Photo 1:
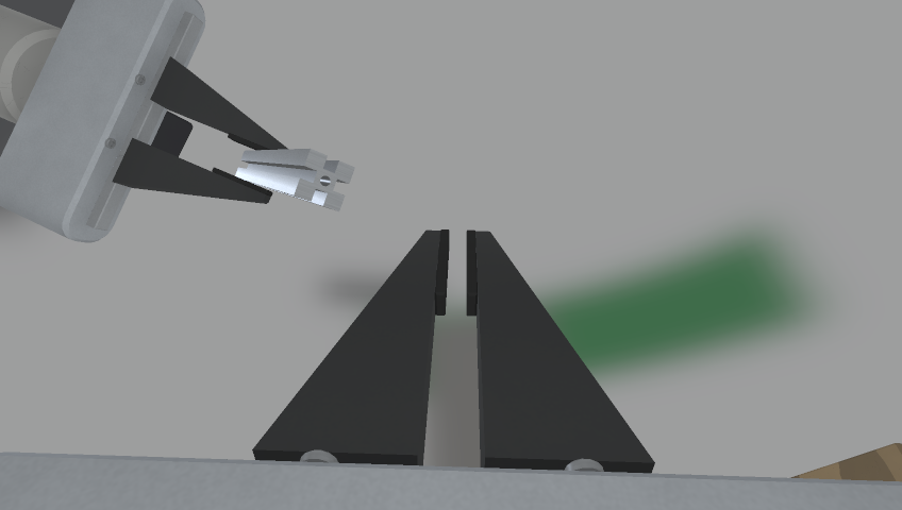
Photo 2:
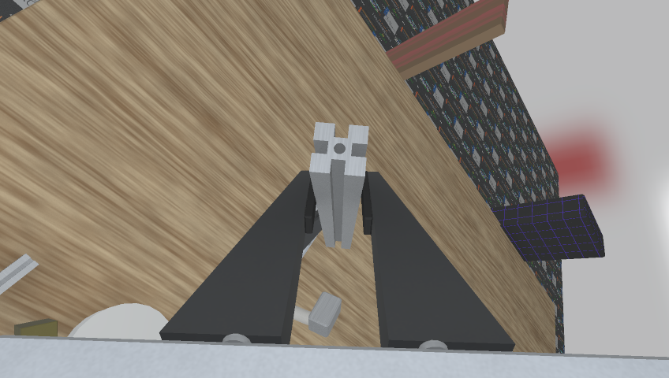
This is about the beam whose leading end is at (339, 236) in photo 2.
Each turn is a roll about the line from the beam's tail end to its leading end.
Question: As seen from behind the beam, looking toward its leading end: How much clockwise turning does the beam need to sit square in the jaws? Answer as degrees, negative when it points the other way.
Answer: -4.2

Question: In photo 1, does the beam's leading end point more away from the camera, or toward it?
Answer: toward

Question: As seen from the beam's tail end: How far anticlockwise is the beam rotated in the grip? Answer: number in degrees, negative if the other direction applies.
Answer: -4.2

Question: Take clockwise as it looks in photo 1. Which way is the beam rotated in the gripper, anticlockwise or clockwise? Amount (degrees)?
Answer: anticlockwise, 4.2 degrees
